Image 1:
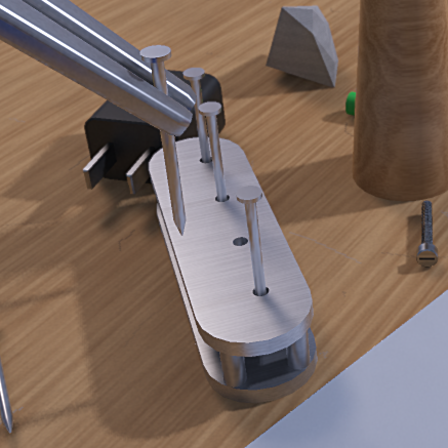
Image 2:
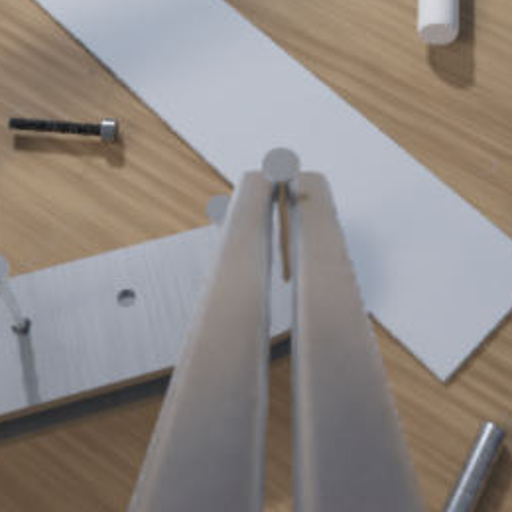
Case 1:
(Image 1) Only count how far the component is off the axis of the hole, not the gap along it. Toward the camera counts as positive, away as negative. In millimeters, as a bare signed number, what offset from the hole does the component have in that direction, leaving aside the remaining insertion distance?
29
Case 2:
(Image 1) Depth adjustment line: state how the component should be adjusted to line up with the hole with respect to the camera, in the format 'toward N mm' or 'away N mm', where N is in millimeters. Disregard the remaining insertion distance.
away 29 mm
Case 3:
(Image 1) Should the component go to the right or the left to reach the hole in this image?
The right
